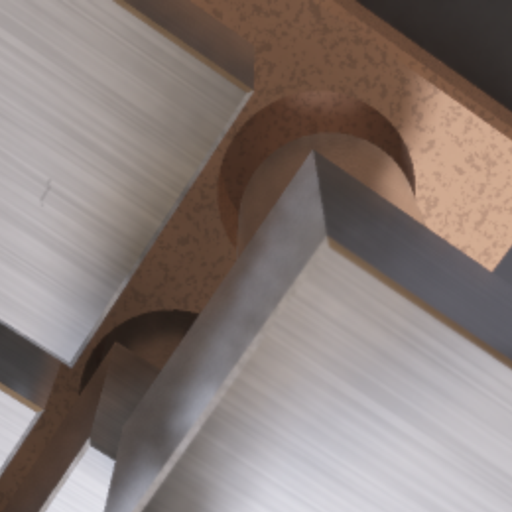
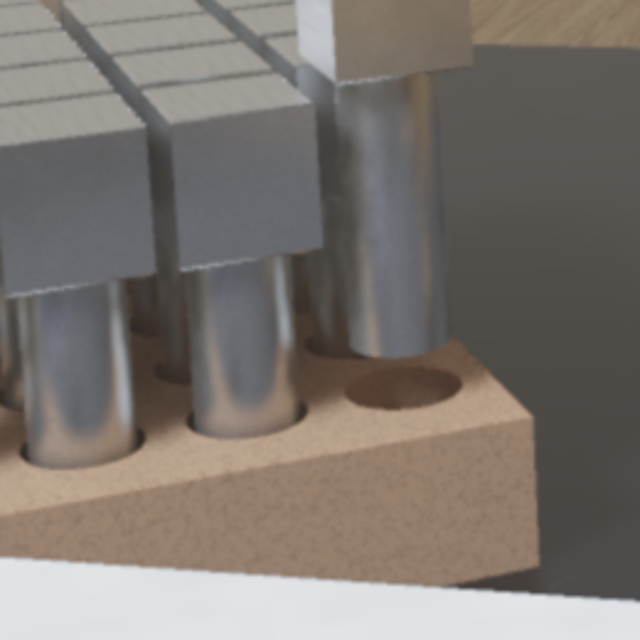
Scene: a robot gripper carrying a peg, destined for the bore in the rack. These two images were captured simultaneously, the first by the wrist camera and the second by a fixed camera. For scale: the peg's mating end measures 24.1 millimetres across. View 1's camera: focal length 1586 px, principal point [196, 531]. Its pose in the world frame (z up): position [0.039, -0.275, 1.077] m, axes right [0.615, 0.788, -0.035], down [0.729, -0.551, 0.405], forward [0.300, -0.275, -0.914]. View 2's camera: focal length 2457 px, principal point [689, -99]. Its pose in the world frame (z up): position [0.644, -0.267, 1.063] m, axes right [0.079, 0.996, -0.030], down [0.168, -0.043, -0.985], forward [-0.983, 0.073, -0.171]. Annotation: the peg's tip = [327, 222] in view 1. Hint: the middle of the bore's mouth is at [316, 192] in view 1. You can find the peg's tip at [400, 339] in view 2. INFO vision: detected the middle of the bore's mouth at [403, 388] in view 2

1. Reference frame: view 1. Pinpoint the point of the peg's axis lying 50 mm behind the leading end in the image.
[344, 329]
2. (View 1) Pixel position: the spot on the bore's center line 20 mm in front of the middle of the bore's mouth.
[321, 224]
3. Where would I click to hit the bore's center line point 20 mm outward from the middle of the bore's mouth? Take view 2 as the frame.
[399, 308]
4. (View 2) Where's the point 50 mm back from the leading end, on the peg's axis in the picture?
[389, 135]
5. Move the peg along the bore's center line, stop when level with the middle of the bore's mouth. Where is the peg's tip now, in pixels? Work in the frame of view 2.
[403, 391]
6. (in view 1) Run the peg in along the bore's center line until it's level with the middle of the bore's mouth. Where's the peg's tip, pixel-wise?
[323, 202]
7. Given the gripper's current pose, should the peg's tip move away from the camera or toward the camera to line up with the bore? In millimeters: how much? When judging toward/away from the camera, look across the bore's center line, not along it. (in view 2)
Away, 1.7 mm
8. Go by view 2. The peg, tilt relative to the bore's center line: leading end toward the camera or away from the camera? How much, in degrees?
0.0 degrees
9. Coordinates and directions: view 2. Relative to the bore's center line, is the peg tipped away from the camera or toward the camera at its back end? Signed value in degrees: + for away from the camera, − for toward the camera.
0.0
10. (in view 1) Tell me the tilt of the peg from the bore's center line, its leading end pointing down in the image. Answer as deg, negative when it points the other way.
-0.1
